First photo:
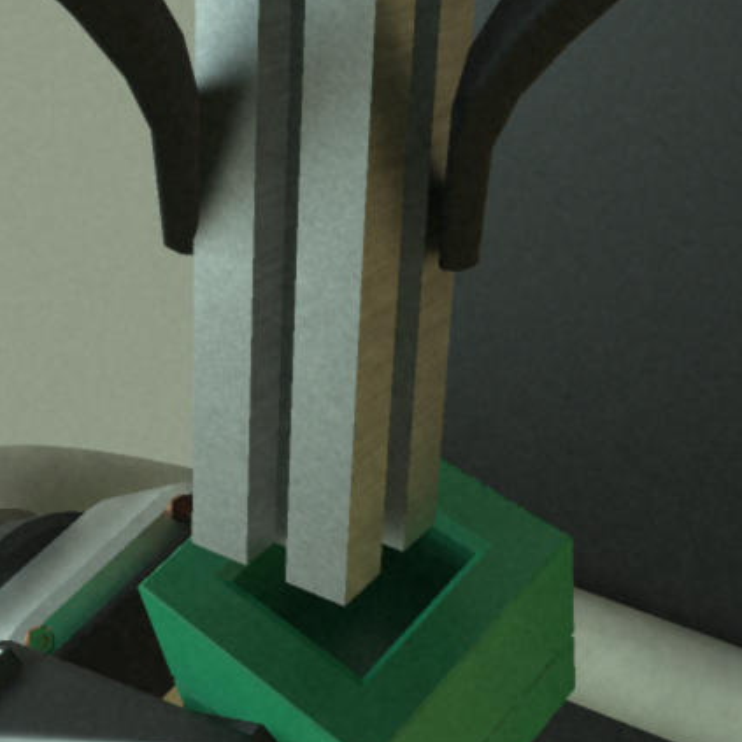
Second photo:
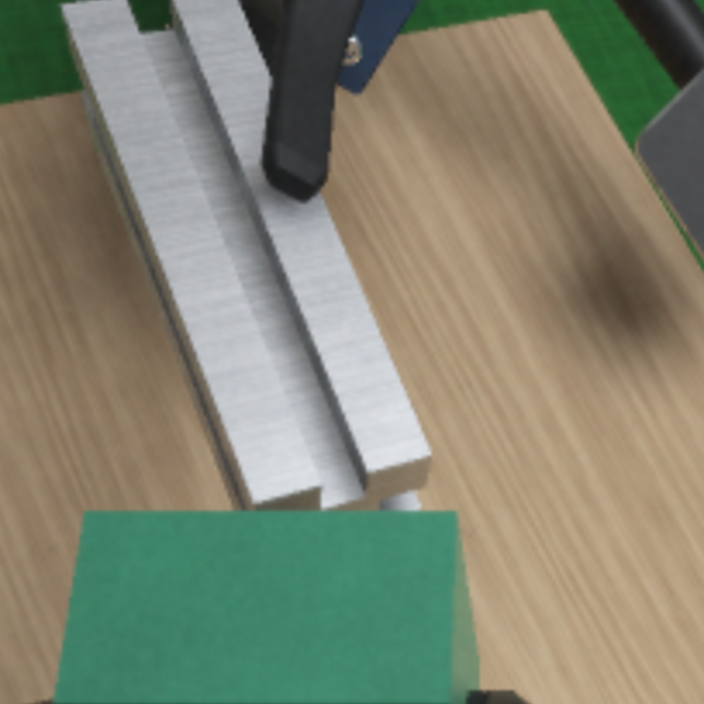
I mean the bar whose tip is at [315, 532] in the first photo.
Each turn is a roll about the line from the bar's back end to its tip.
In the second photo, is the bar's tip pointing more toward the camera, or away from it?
toward
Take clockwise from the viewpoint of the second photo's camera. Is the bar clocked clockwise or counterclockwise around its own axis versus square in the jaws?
counterclockwise
